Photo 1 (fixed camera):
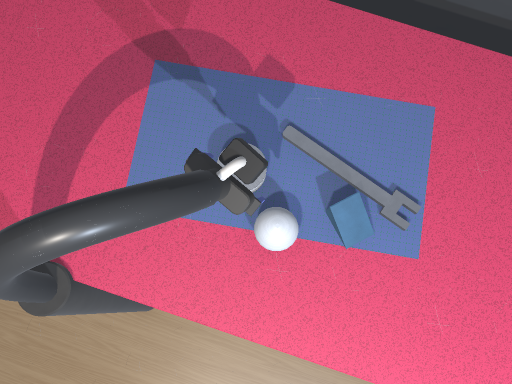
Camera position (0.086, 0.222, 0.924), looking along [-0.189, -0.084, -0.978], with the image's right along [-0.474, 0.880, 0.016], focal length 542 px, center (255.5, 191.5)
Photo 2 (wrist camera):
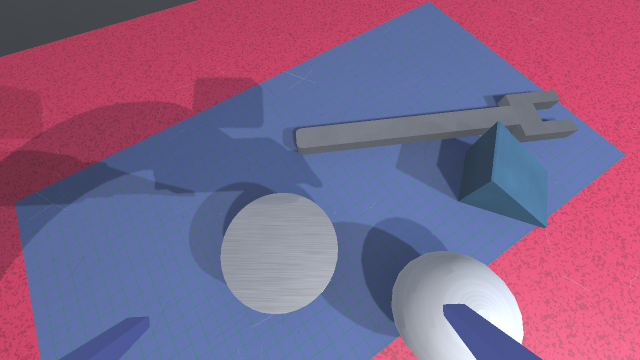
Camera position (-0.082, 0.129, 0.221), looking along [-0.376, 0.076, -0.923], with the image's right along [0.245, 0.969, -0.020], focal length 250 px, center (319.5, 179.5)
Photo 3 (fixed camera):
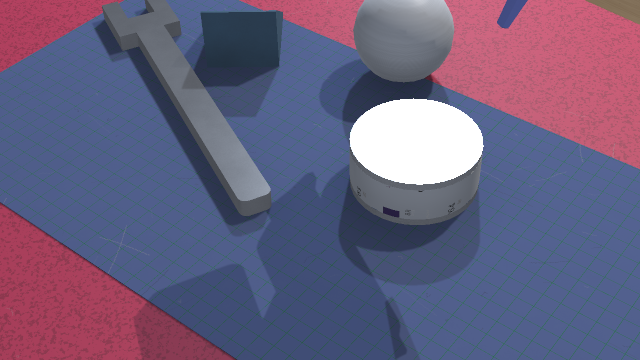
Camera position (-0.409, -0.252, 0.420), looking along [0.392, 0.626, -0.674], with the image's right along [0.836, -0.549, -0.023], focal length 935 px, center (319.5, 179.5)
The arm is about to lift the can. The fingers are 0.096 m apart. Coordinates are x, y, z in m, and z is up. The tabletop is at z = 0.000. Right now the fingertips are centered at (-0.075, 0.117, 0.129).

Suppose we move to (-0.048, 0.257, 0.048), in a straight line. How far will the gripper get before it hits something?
About 0.134 m

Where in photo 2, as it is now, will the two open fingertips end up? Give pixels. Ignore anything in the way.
(460, 289) and (614, 283)

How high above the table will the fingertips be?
0.048 m

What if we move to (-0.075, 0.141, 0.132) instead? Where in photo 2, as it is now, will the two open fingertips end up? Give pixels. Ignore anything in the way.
(218, 302) and (515, 289)
